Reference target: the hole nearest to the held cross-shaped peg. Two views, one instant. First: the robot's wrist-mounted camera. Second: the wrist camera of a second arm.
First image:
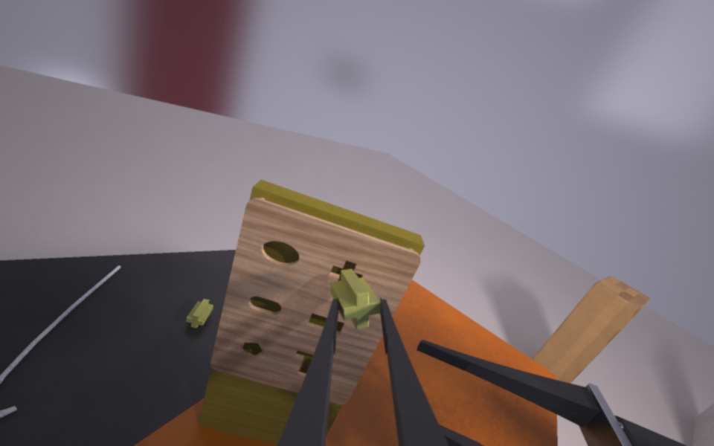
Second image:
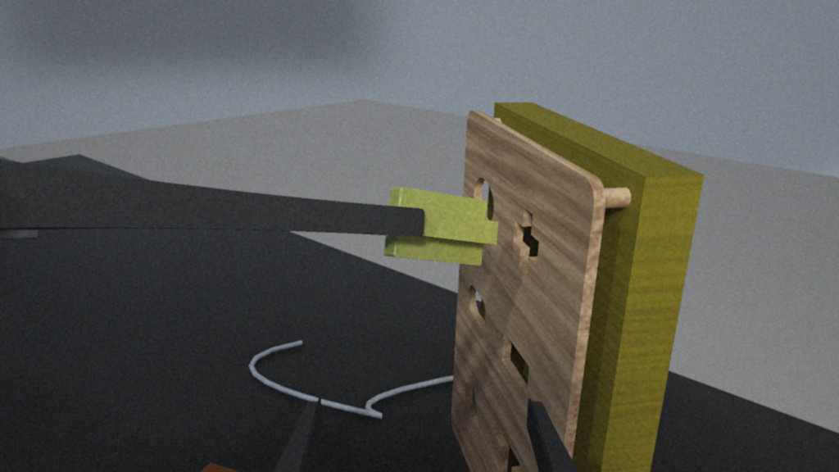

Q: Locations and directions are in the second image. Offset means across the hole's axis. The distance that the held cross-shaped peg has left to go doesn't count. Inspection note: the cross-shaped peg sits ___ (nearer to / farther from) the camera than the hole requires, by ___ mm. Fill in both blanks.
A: Nearer to, 1 mm

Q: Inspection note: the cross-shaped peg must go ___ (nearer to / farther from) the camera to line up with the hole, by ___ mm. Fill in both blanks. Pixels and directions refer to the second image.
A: Farther from, 1 mm

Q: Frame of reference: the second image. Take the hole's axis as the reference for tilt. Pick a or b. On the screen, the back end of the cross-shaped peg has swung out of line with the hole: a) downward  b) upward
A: b

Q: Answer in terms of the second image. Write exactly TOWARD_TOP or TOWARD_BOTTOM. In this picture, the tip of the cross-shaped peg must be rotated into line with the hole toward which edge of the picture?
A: TOWARD_TOP

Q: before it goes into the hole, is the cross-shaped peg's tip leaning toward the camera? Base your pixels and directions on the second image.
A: no

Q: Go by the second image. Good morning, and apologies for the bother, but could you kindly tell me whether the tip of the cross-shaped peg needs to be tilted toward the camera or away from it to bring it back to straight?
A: Toward

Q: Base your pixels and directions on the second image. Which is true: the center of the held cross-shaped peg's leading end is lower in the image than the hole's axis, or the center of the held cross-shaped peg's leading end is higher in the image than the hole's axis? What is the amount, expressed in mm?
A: higher, 3 mm

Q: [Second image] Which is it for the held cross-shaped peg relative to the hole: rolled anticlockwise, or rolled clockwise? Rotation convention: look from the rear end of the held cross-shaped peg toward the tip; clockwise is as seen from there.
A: anticlockwise

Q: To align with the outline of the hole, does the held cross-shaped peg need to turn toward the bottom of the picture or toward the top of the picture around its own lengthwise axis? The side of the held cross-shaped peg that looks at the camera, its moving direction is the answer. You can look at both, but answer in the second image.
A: down
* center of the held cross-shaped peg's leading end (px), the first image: (346, 284)
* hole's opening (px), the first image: (346, 274)
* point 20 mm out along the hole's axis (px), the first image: (344, 294)
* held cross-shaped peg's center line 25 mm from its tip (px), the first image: (359, 306)
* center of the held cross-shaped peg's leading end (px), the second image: (478, 233)
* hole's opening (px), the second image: (525, 241)
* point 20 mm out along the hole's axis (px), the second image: (462, 244)
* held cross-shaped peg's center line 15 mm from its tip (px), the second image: (436, 227)
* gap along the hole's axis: 15 mm
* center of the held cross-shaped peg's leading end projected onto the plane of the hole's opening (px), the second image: (526, 230)
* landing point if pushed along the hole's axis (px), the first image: (348, 270)

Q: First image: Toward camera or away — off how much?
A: 3 mm toward the camera.

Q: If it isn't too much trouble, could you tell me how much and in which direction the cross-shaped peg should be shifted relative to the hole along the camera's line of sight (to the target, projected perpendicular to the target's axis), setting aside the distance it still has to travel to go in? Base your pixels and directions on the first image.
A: 3 mm away from the camera
